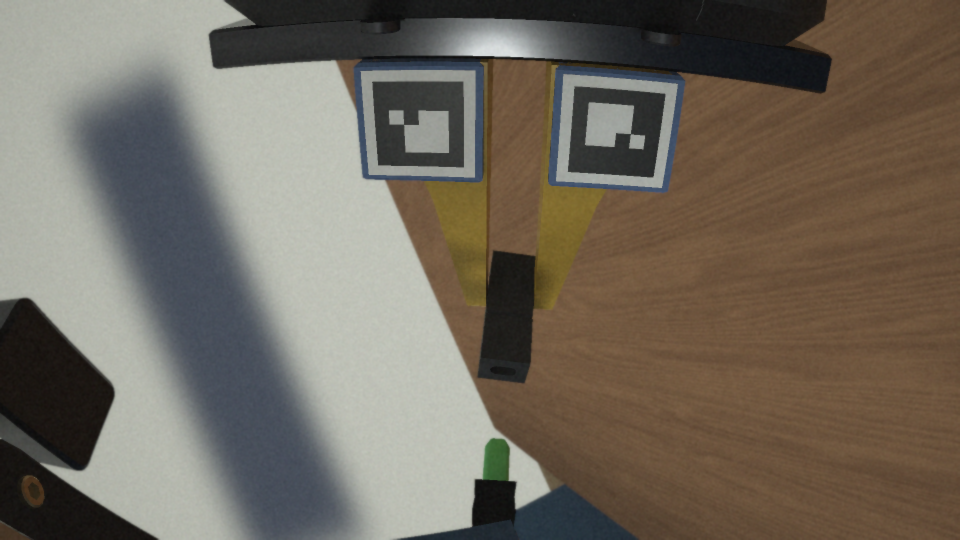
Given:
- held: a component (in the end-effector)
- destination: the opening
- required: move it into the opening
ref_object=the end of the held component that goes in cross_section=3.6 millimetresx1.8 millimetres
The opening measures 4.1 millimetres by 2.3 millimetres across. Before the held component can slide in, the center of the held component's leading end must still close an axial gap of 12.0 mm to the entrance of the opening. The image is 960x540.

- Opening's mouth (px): (503, 371)
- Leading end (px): (497, 440)
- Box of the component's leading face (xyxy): [489, 438, 505, 443]
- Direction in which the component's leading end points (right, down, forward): [0.07, -0.60, 0.80]
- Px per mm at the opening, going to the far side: 3.4
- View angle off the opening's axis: 57 deg
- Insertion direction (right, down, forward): [0.10, -0.73, 0.68]
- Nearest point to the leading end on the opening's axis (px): (497, 440)
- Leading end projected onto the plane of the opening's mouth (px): (503, 371)
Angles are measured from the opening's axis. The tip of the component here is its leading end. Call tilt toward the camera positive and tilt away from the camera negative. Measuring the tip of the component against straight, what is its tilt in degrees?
-10°
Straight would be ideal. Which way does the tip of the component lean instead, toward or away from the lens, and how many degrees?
Away from the lens, 10°
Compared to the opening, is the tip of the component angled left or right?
Left.
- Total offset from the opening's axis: 0 mm
